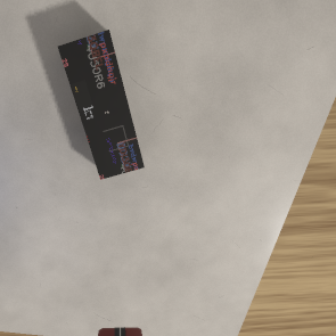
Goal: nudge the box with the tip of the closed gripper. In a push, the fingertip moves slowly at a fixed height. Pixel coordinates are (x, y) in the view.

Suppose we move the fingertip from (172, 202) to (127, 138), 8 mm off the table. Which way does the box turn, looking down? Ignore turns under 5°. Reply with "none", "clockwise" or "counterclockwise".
none
